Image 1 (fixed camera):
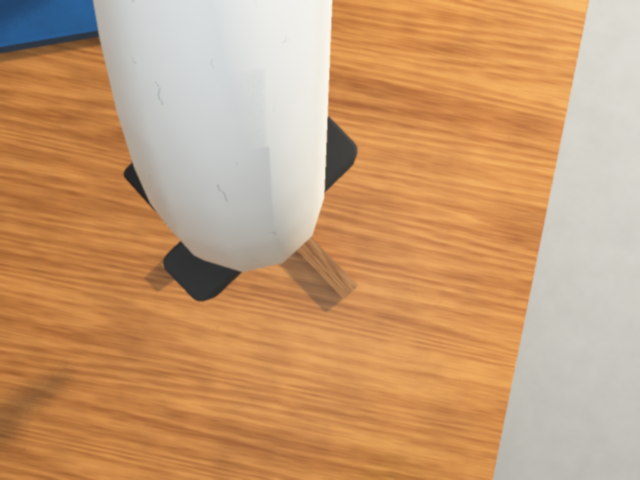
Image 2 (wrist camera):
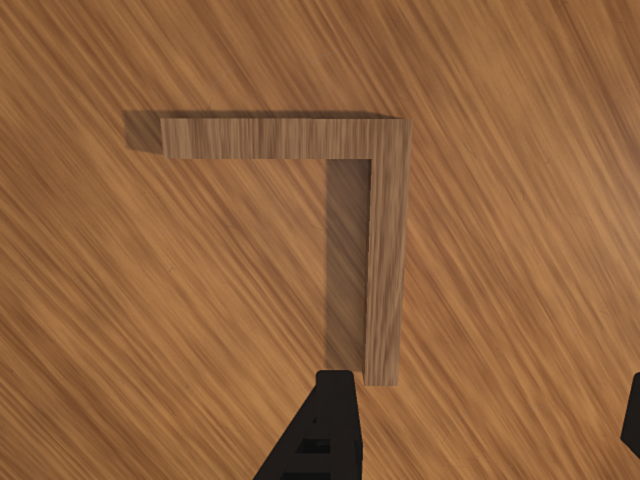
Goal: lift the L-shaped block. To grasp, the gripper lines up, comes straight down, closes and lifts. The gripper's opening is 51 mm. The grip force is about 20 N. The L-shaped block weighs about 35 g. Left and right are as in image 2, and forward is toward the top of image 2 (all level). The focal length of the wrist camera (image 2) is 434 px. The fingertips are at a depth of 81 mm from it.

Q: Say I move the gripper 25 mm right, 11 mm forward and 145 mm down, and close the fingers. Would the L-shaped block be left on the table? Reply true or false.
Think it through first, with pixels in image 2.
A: Open fingertips: (381, 205) and (482, 206)
Their height above the table: 5 mm
Way in: a finger hits the L-shaped block at (383, 195).
Answer: true

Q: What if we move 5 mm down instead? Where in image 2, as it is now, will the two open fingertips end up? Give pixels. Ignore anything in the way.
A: (350, 387) and (606, 388)

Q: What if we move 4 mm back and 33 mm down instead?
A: (343, 341) and (537, 342)

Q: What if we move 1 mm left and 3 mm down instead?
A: (348, 395) and (611, 396)

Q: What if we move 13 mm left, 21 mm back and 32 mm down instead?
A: (294, 397) and (481, 398)

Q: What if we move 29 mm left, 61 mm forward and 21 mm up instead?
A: (101, 16) and (594, 19)

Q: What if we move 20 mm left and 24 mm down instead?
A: (261, 342) and (473, 343)

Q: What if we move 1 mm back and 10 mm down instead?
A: (349, 379) and (592, 380)
